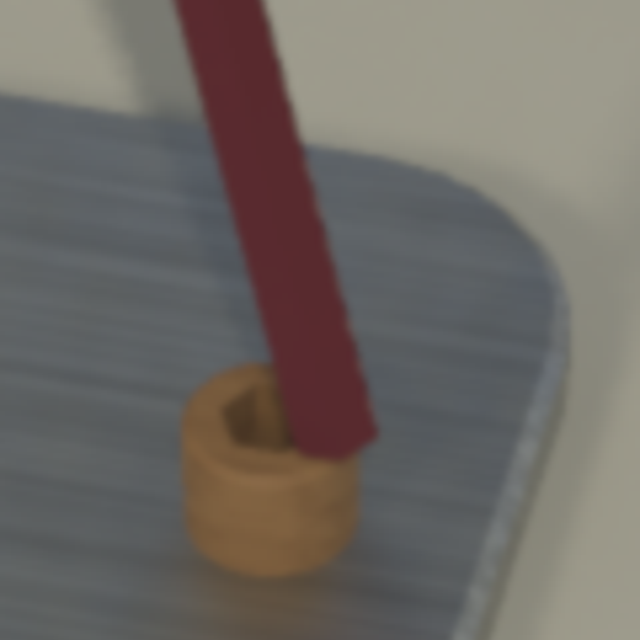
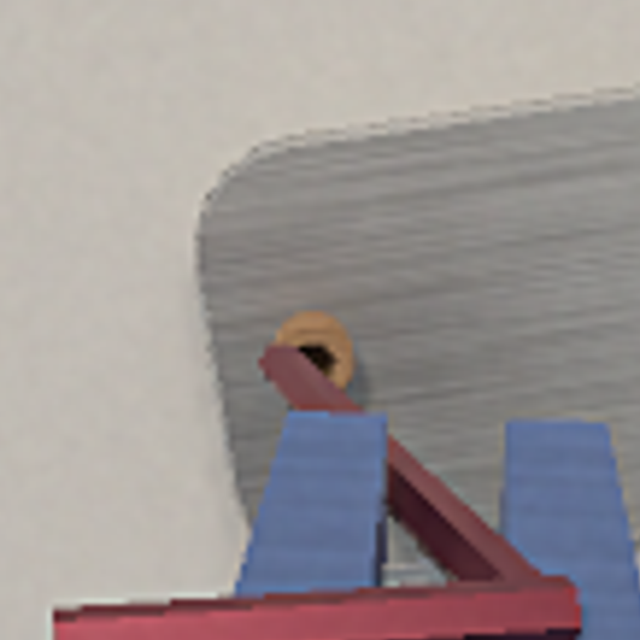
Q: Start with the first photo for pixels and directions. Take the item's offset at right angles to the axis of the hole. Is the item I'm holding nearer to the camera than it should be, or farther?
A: It's nearer than it should be.
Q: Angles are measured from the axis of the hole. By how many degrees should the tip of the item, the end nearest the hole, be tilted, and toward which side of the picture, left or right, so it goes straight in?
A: 11° to the left
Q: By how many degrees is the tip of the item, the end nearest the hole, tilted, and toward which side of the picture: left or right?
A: 11° to the right
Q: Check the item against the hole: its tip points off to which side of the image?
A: Right
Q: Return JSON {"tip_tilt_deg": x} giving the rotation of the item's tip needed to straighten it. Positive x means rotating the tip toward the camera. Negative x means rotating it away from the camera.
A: {"tip_tilt_deg": -3}
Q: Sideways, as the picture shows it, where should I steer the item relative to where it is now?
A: Further left
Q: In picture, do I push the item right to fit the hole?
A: No
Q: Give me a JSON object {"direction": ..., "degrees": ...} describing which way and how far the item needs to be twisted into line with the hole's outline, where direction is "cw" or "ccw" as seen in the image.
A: {"direction": "ccw", "degrees": 9}
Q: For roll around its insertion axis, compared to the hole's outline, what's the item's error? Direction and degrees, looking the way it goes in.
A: Clockwise 9°
